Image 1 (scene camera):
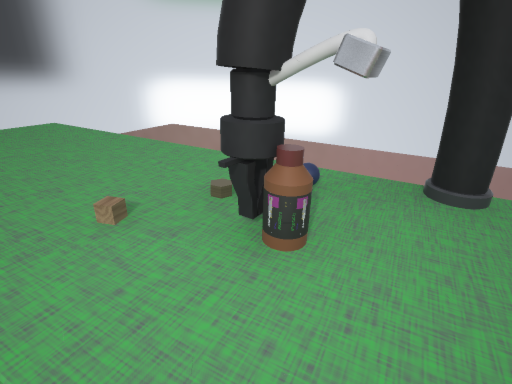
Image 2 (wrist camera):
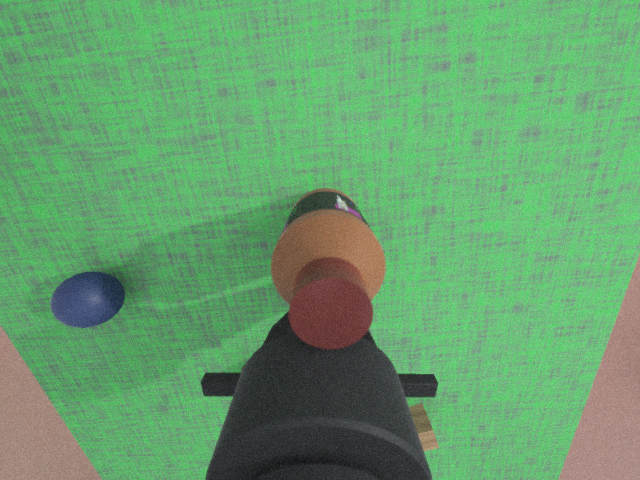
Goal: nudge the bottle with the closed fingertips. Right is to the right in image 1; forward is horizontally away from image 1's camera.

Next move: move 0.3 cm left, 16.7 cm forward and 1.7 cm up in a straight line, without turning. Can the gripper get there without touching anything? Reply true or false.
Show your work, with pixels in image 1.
Path of the gripper's tip: (251, 213) to (251, 161)
Height above the table: 1.6 cm to 3.3 cm
Nothing is in the way.
Answer: true
